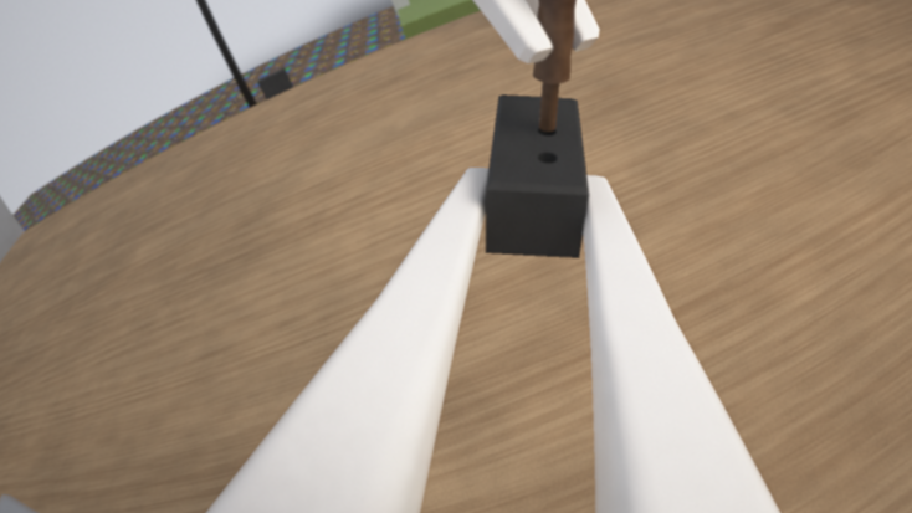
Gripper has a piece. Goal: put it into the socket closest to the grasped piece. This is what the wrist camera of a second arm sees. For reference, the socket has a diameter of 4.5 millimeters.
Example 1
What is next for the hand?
It's lined up and straight, so slide it straight in.

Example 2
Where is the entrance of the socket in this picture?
(547, 131)

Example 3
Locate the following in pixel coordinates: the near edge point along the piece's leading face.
(546, 131)

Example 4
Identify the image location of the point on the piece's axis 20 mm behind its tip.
(553, 48)

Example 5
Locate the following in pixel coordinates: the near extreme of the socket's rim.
(546, 136)

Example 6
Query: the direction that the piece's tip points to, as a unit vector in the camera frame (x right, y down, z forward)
[-0.03, 0.81, 0.59]

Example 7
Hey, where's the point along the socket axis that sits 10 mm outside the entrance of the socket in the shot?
(550, 93)

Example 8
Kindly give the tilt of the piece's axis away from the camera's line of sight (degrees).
59.8

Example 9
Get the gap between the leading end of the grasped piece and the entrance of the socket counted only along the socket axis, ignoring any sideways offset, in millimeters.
1.1

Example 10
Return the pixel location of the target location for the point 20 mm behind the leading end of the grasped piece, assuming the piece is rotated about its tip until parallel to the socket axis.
(553, 48)

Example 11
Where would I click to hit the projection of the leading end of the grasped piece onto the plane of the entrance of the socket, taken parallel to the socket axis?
(546, 131)
